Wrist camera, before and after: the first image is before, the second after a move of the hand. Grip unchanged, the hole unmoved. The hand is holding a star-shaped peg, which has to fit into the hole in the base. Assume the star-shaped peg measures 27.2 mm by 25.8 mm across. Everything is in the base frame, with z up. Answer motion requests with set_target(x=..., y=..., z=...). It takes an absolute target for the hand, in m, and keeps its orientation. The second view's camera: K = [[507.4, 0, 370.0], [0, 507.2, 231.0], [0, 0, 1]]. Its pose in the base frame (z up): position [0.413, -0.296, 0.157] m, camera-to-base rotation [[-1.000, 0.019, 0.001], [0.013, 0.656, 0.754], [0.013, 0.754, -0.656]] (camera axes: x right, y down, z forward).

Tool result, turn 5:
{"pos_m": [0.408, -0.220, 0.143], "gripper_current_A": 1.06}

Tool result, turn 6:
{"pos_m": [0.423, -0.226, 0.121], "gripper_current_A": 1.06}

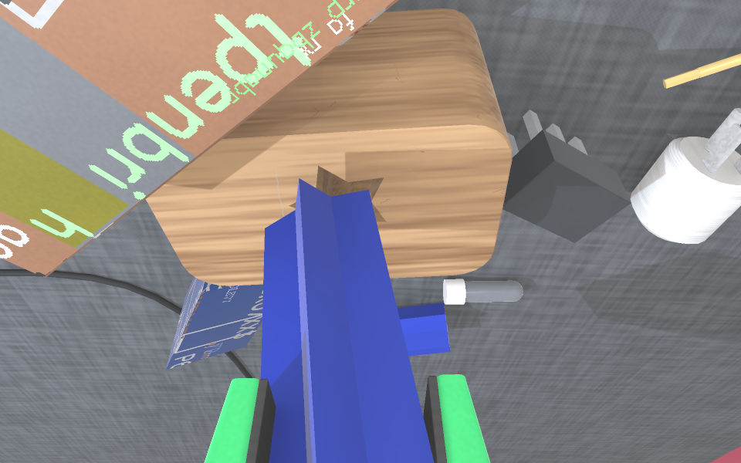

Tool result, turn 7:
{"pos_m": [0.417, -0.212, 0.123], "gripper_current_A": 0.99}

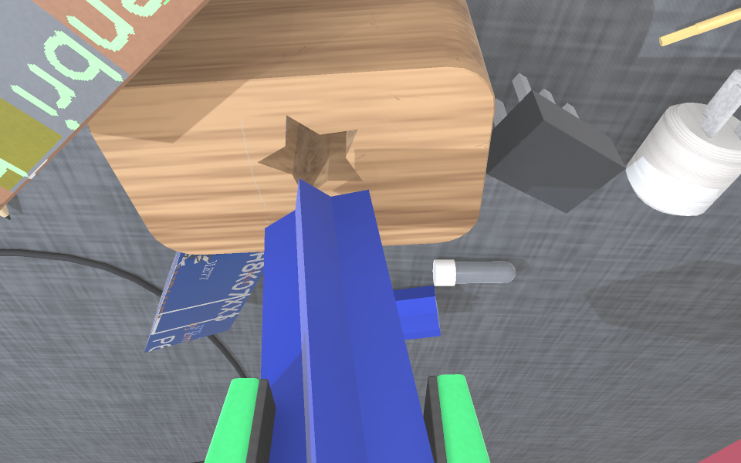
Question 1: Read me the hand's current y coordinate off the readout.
-0.212
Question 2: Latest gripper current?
0.99 A
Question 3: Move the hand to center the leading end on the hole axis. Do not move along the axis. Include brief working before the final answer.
Now at [0.417, -0.212, 0.123]
Move by [0.002, -0.008, 0.000]
x: 0.417 + 0.002 = 0.419
y: -0.212 - 0.008 = -0.220
z: 0.123 + 0.000 = 0.123
Answer: set_target(x=0.419, y=-0.220, z=0.123)
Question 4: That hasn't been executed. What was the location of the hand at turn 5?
[0.408, -0.220, 0.143]
